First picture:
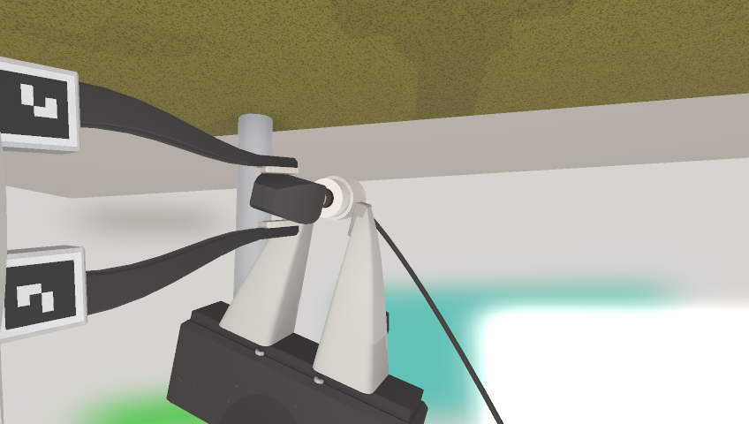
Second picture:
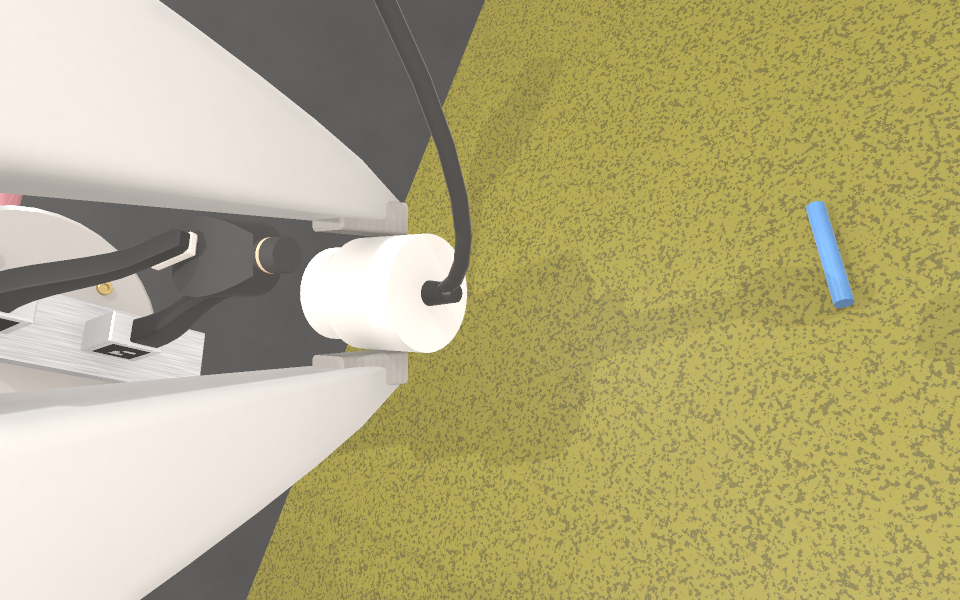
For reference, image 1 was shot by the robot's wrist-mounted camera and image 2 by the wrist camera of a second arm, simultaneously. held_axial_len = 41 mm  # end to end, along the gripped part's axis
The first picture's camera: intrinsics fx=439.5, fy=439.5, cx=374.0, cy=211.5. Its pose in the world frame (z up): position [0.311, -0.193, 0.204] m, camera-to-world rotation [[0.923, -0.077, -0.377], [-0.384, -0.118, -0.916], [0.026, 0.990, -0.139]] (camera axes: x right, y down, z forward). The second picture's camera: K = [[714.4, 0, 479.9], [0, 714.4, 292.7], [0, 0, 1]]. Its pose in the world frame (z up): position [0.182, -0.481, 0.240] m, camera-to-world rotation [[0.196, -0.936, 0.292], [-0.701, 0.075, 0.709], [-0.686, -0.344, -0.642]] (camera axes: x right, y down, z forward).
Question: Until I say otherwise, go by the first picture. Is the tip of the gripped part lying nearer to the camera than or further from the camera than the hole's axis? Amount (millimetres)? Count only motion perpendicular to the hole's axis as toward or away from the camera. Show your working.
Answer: The first picture: tip at (322, 197), hole at (324, 197)
The second picture: tip at (287, 254), hole at (337, 293)
Let g be the gap along the axis, d the offset away from the first picture's camera, and s the offset downward in the first picture
s ≈ -0.1 mm
In the first picture it looks 0.9 mm out along the axis: 0.46 g + 0.89 d = 0.9
In the second picture it looks 10.3 mm out along the axis: 0.65 g + 0.19 d + 0.73 s = 10.3
Solving: g = 18.5 mm, d = -8.5 mm
=> 8.5 mm nearer

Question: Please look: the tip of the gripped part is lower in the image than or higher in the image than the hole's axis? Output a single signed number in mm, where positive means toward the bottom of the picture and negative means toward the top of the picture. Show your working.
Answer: Tip at (322, 197), hole at (324, 197)
Gap along the axis ≈ 18.5 mm
Pushed straight in, it lands at (342, 197)
Its miss has a component of 0.2 px toward the top of the picture
Scale that way ≈ 2.25 px/mm
Offset = 0.2 / 2.25 = 0.1 mm
=> -0.1

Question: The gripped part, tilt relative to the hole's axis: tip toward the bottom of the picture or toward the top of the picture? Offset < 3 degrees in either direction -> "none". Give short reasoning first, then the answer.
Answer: Tip at (322, 197)
30 mm back along its center line: (281, 197)
If it were straight, that would be at (281, 197)
The difference has a component of 0.2 px toward the top of the picture
At about 2.97 px/mm, that's 0.2 / 2.97 = 0.1 mm
Its rear end leans asin(0.1 / 30) = 0° that way
=> none
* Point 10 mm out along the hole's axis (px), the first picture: (313, 197)
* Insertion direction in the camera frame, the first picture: [0.35, -0.03, 0.94]
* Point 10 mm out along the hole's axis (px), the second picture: (304, 293)
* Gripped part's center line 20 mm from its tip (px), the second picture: (233, 257)
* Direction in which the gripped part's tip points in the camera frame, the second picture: [0.79, 0.00, -0.62]
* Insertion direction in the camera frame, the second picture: [0.79, 0.00, -0.61]
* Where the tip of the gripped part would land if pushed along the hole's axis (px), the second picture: (346, 251)

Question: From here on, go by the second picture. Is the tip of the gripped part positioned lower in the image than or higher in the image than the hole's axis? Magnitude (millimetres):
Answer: 8.1 mm higher
